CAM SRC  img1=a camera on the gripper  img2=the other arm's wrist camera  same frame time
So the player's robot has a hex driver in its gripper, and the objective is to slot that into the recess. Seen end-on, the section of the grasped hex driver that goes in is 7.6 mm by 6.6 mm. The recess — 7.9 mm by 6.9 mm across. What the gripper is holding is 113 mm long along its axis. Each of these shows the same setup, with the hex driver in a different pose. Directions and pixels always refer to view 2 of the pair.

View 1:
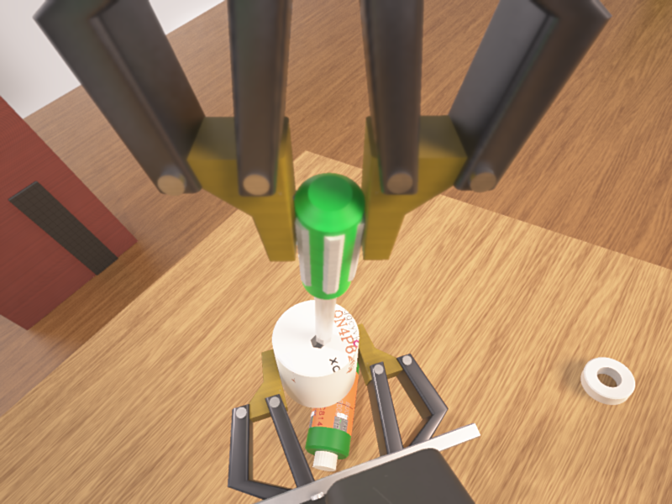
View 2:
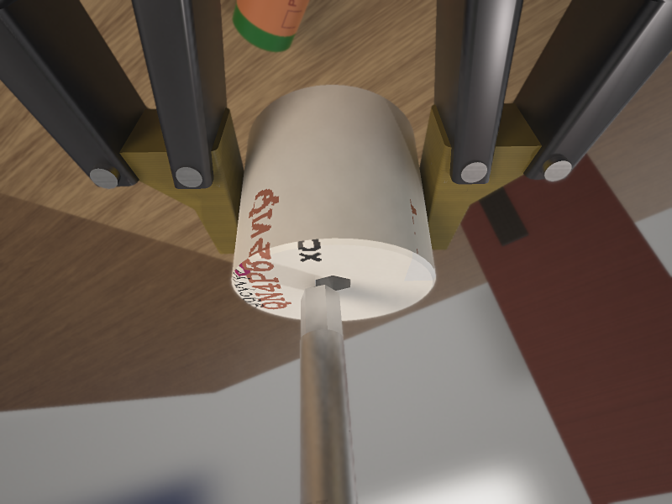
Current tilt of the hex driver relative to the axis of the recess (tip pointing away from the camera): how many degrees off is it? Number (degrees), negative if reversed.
15
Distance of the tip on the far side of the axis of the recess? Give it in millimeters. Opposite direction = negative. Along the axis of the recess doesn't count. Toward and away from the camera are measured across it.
0.2
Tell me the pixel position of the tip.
(319, 294)

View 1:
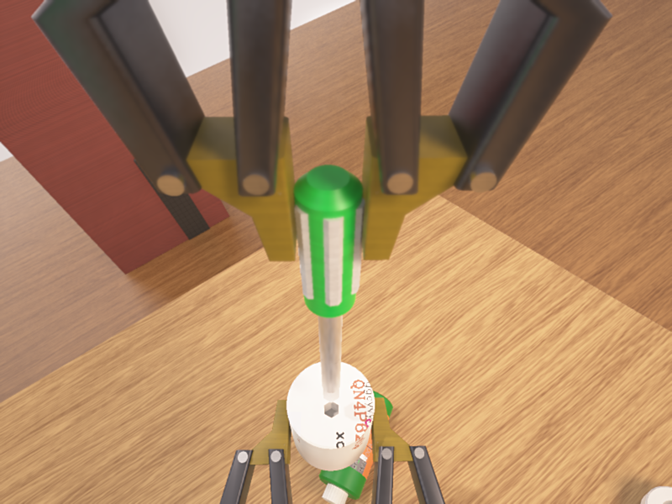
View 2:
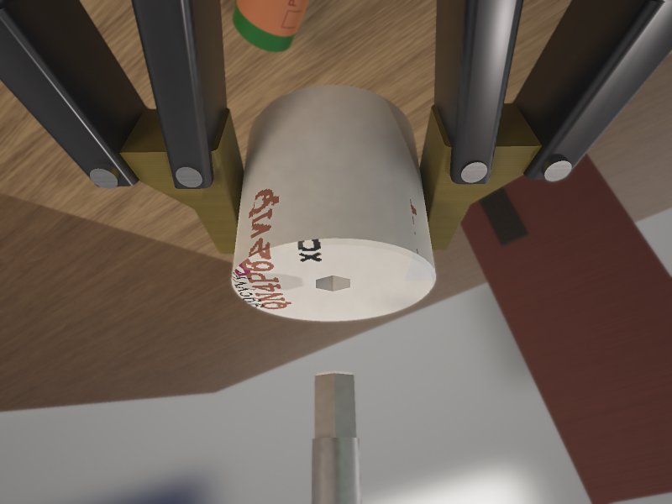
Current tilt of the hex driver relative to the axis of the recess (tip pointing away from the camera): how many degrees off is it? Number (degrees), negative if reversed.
0
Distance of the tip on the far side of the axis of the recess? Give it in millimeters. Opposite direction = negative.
0.0
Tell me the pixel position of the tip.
(334, 374)
